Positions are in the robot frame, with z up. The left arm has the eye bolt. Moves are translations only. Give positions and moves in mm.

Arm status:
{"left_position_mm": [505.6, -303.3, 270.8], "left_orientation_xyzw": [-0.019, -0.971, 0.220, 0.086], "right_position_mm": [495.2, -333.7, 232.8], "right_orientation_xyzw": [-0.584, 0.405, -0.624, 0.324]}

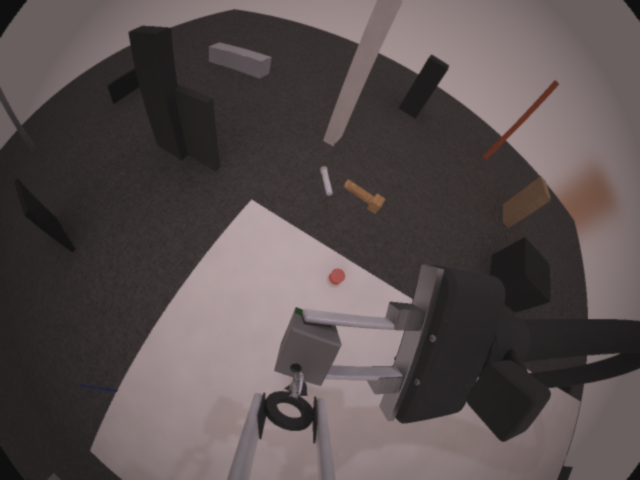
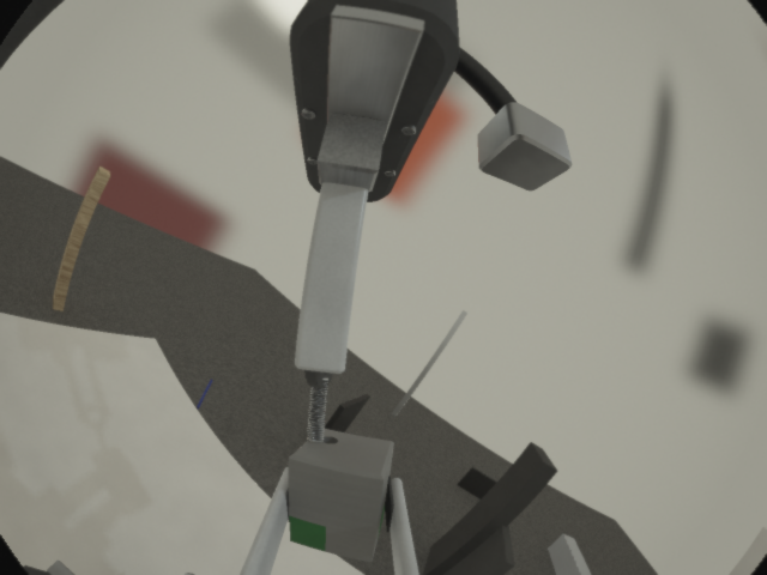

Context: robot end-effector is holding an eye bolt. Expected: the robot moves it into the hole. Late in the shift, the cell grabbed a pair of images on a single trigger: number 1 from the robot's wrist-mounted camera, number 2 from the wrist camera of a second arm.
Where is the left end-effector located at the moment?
[505.6, -303.3, 270.8]
